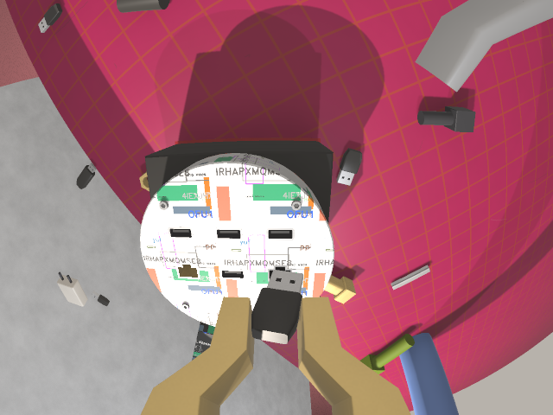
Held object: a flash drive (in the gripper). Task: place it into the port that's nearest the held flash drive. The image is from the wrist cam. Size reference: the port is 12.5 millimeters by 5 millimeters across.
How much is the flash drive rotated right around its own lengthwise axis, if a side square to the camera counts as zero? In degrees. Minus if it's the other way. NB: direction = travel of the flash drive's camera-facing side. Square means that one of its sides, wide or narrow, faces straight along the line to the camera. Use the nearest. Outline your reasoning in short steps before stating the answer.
Across its leading end, its midline runs from [273, 273] to [303, 277]
Square to the camera, that would run from [273, 271] to [302, 279]
So it's rolled about 11° left
Final answer: -11

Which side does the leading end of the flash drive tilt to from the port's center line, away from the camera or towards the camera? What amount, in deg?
5° towards

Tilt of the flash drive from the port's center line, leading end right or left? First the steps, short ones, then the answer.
Leading end at [288, 275]
30 mm back along its center line: [269, 336]
If it were straight, that would be at [292, 332]
The difference has a component of 22.8 px left
At about 3.27 px/mm, that's 22.8 / 3.27 = 7.0 mm
Its tail end leans asin(7.0 / 30) = 13° that way, so its leading end points right
Final answer: Right

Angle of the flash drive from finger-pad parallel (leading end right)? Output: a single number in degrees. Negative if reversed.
+13

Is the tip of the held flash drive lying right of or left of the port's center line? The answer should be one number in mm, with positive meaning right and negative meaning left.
+2.7

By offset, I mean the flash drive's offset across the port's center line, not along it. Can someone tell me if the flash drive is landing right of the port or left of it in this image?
It's landing right of it.
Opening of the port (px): [280, 234]
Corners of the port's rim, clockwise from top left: [268, 230], [292, 230], [292, 238], [268, 238]
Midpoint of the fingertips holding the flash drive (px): [275, 314]
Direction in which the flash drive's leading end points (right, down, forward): [0.23, -0.44, 0.87]
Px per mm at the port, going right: 1.9
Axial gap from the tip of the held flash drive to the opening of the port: 35.0 mm
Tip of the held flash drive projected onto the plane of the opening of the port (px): [285, 235]
